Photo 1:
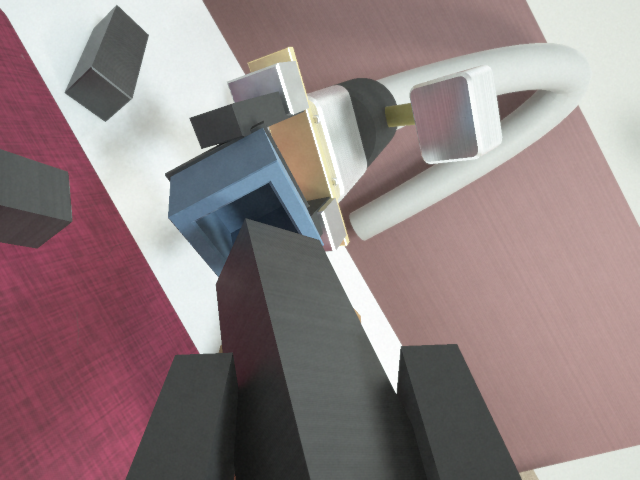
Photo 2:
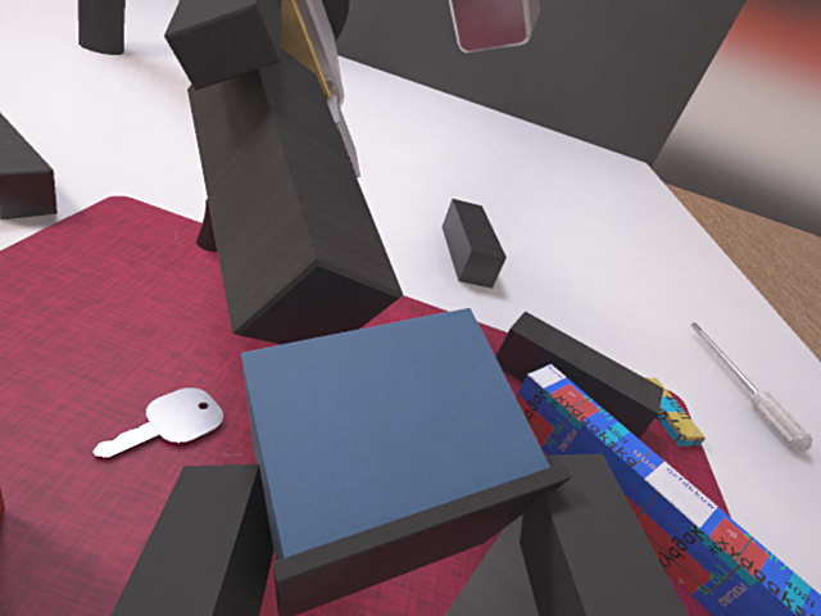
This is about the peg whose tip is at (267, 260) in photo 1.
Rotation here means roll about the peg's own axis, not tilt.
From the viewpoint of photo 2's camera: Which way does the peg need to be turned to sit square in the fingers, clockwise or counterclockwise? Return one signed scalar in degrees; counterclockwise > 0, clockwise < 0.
-29
